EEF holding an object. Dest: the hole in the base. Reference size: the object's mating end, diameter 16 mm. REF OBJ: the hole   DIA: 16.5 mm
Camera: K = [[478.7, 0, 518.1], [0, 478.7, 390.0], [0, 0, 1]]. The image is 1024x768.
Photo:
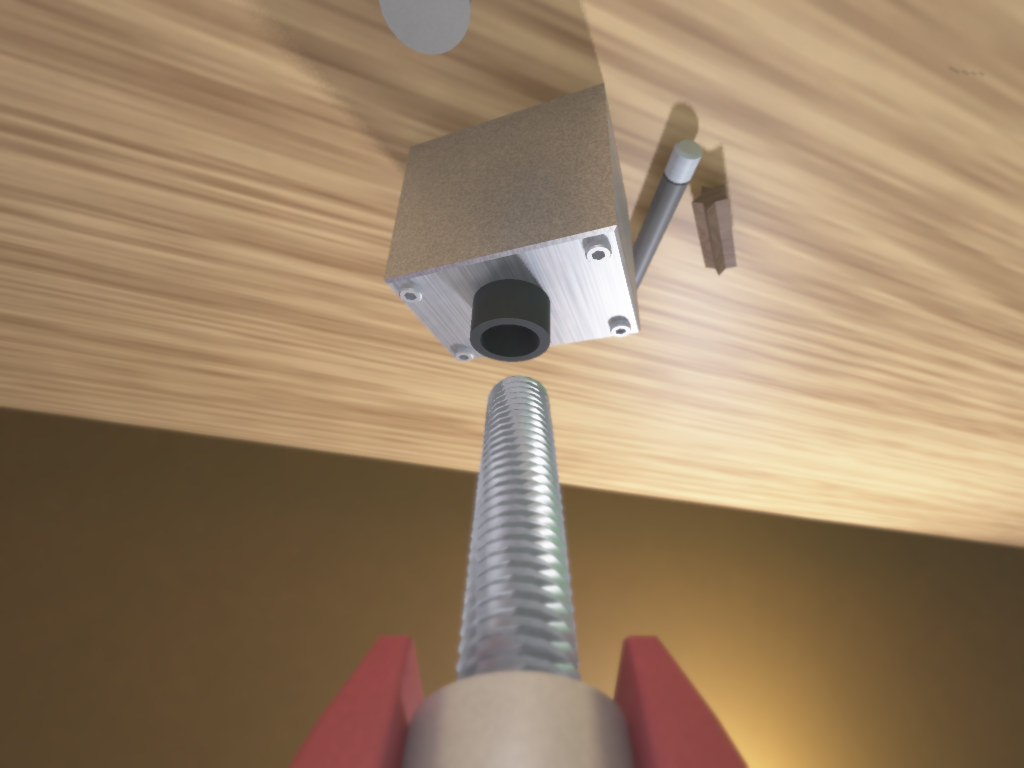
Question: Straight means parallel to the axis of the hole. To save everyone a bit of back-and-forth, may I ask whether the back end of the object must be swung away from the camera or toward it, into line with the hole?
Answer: Away

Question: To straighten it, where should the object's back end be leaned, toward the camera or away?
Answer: It should be leaned away from the camera.

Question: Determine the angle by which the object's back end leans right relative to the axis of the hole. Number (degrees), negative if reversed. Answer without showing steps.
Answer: 0

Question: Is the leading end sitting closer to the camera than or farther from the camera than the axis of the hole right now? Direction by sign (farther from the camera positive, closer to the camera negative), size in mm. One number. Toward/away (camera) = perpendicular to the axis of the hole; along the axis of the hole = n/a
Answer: -2
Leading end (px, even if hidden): x=518, y=401
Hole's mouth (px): x=510, y=341
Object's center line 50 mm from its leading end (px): x=518, y=559
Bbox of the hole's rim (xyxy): [480, 324, 539, 356]
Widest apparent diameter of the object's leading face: 57 px
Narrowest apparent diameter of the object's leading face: 49 px
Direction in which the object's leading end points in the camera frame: [0.00, -0.48, 0.88]
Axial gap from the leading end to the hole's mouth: 19 mm
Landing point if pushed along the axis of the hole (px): x=520, y=337
